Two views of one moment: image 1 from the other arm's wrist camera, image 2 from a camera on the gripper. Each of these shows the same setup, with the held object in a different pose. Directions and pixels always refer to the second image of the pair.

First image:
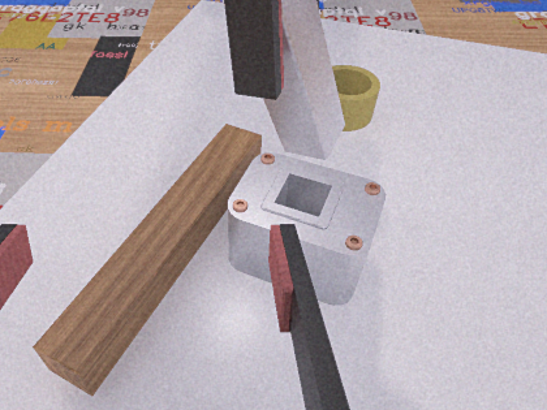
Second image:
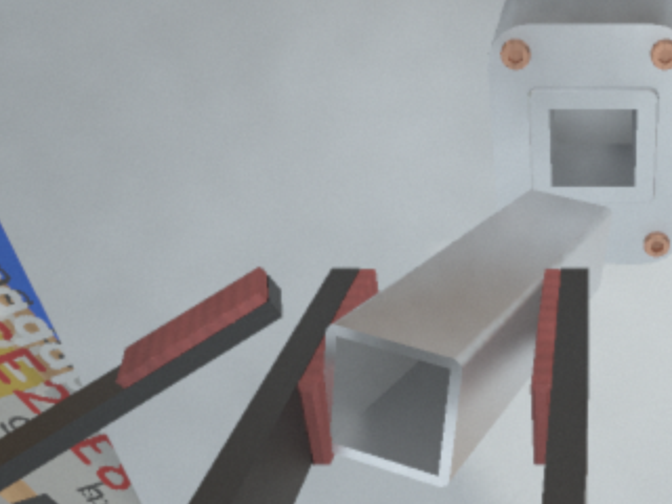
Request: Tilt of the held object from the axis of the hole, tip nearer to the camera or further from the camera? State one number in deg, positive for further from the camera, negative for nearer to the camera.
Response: 14
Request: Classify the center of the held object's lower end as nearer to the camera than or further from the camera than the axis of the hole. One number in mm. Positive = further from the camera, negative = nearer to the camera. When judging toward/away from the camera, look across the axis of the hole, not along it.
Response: 2
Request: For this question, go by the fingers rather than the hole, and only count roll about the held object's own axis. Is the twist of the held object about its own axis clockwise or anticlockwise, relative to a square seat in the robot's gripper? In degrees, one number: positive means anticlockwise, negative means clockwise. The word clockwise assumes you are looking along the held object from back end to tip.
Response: -9

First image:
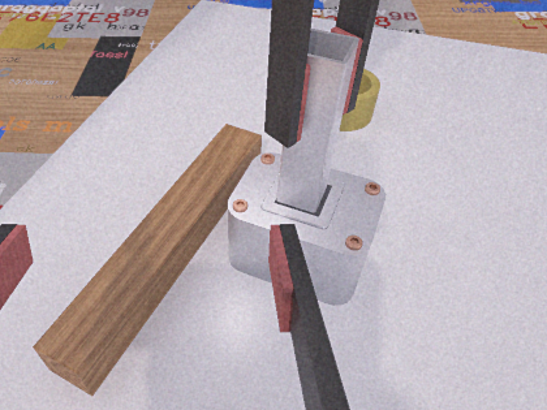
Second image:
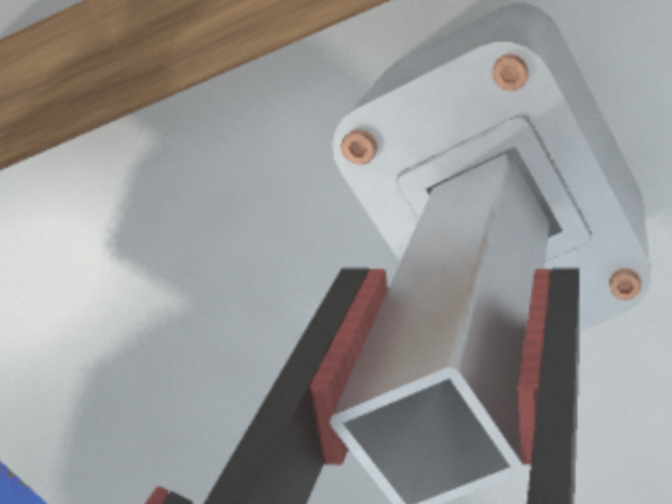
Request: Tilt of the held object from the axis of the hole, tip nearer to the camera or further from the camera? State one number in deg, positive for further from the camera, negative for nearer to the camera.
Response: 0
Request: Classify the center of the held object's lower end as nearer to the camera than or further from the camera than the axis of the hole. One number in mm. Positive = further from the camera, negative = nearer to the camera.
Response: 0
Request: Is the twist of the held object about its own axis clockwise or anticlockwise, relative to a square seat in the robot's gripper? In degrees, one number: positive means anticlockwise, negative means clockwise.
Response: 26
